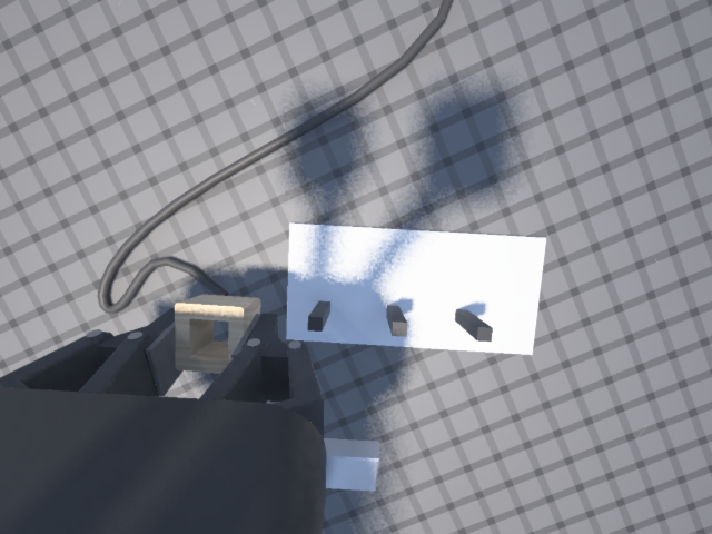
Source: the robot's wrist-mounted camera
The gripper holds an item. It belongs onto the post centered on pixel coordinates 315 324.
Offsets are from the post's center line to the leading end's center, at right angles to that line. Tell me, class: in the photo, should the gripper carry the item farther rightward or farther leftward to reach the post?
It should carry it farther rightward.
